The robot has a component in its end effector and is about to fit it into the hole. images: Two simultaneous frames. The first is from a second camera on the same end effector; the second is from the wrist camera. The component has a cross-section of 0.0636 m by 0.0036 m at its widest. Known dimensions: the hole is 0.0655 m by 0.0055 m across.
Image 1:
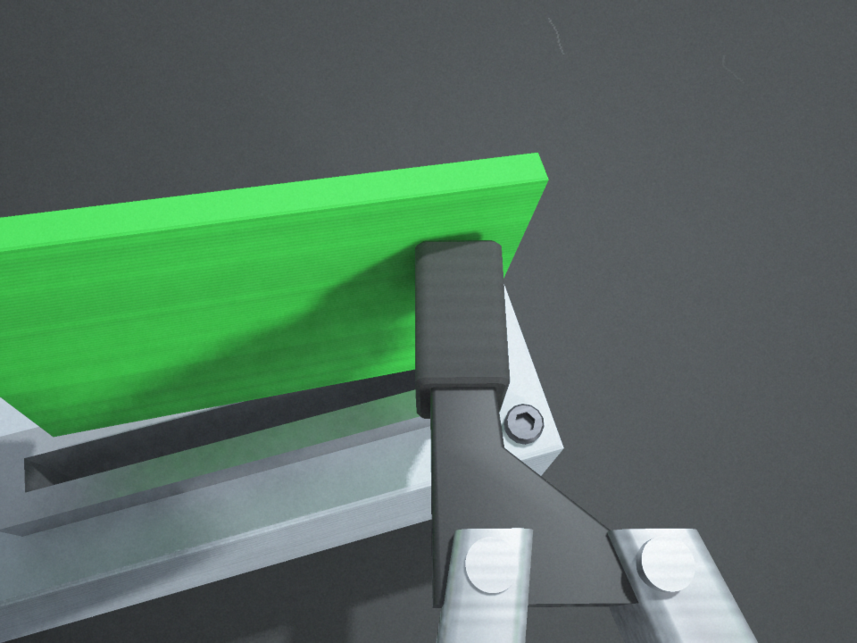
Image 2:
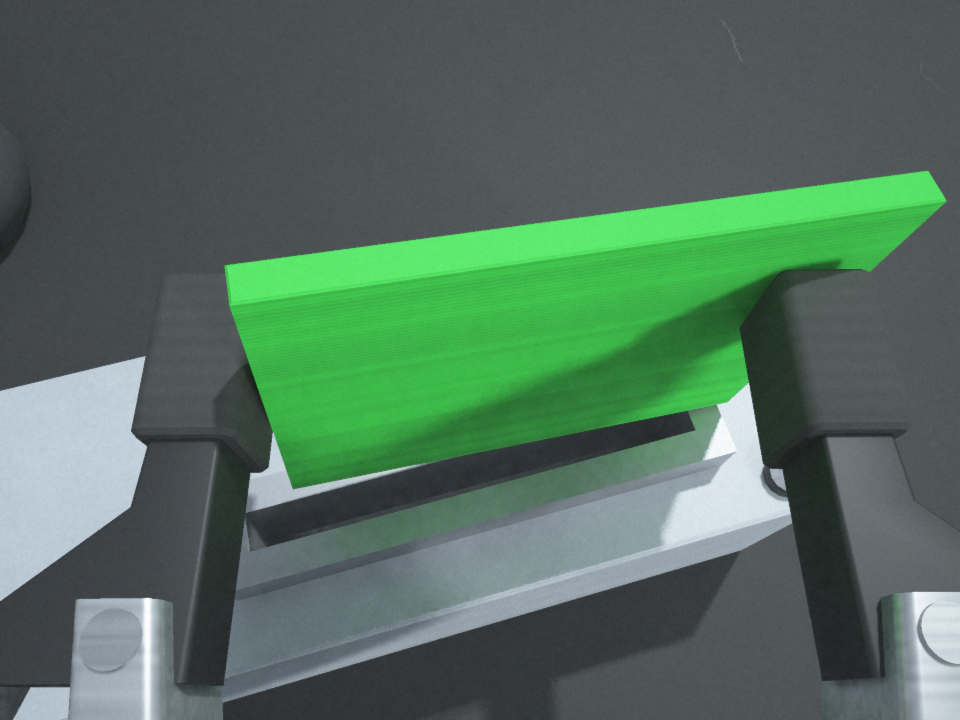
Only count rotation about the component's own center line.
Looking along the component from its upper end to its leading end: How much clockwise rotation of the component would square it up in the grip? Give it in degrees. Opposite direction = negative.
14
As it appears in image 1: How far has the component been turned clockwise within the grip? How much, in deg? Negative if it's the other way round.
-14
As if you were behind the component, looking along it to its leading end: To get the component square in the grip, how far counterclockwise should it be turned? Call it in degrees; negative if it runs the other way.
-14
